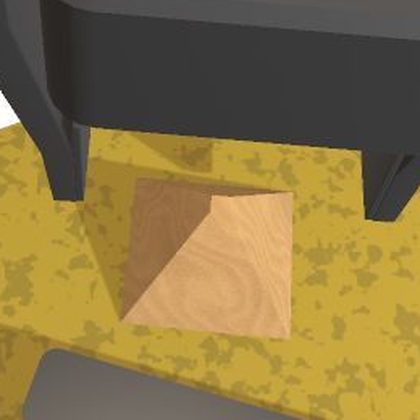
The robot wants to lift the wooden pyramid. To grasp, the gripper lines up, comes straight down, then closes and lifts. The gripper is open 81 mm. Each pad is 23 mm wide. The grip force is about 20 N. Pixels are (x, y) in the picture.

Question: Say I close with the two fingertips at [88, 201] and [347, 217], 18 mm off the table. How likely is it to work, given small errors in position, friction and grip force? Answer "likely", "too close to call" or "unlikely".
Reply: too close to call
